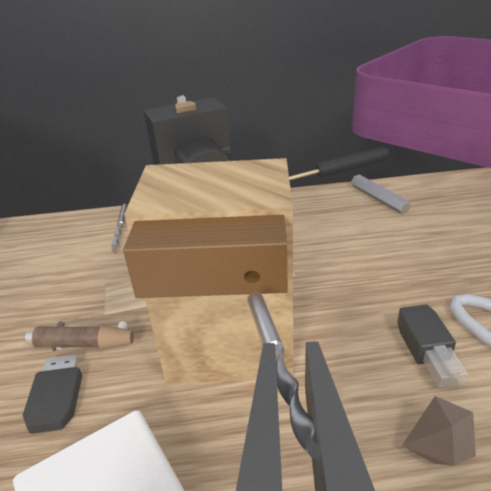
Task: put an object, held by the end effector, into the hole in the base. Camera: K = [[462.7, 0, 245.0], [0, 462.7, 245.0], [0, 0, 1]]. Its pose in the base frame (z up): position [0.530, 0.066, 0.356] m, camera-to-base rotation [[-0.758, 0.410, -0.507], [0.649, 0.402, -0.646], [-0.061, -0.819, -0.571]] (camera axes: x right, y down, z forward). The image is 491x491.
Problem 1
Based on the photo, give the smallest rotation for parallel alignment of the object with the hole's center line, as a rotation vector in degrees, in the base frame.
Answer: [-7, 6, -12]

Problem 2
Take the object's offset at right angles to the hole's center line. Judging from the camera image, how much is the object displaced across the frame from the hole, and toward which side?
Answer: 1.0 mm toward the right

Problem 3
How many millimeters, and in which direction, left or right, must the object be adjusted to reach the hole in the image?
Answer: 1.0 mm, left

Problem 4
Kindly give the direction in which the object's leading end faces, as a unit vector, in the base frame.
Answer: [-0.49, -0.86, -0.16]
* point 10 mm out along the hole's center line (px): x=251, y=297
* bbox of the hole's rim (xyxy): [243, 270, 260, 283]
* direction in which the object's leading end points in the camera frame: [-0.18, -0.41, 0.89]
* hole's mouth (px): x=251, y=276
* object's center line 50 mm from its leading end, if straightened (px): x=255, y=455
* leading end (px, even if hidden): x=254, y=298

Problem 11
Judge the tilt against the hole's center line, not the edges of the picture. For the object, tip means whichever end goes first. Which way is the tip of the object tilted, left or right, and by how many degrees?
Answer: Left, 11 degrees

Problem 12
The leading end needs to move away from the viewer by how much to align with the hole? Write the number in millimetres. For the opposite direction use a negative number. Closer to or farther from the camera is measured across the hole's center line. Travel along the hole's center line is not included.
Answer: 1.7

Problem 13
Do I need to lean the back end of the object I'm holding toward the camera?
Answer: No.
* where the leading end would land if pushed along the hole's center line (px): x=254, y=272
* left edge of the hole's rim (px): x=243, y=276
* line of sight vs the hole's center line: 39°
